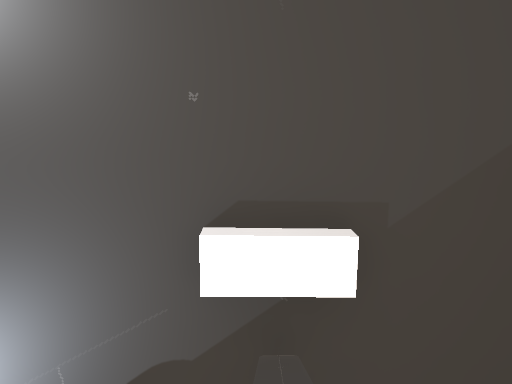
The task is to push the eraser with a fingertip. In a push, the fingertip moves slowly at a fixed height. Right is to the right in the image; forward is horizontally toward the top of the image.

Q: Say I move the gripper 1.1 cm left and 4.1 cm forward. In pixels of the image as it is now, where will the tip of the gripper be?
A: (246, 242)

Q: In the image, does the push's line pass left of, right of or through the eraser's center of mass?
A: Left of it

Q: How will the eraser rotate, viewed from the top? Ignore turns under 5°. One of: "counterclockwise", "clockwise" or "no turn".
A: clockwise
